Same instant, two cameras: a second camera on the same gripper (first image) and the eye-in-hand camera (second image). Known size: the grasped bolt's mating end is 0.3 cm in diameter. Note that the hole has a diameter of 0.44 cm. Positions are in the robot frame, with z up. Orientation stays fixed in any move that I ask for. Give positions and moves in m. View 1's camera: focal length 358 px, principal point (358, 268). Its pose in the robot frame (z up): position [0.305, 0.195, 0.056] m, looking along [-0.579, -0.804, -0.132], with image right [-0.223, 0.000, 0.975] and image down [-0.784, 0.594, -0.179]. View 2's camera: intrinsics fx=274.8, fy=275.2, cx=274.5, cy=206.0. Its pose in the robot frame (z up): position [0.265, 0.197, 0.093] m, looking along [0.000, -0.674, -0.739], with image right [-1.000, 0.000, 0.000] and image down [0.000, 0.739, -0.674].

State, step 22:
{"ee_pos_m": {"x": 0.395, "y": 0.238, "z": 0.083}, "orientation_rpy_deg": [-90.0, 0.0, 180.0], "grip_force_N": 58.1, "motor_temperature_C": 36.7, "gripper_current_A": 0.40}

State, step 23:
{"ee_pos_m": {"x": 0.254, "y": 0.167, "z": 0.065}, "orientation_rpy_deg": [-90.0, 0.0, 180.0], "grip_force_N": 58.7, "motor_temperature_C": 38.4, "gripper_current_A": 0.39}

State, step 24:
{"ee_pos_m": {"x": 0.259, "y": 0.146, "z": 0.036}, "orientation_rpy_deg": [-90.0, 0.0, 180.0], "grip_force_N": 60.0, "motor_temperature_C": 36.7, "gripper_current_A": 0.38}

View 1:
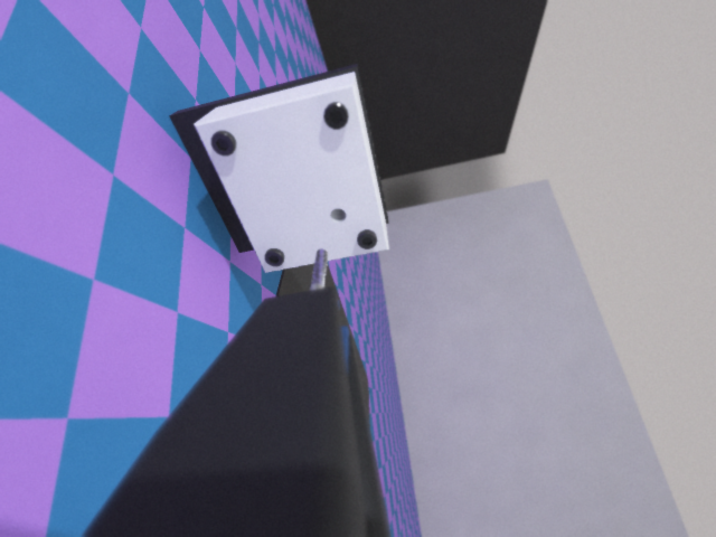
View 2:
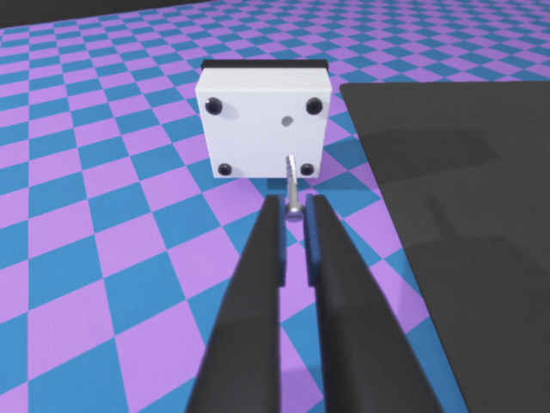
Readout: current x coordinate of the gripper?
0.259 m
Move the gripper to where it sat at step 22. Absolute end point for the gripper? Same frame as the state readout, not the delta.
{"x": 0.395, "y": 0.238, "z": 0.083}
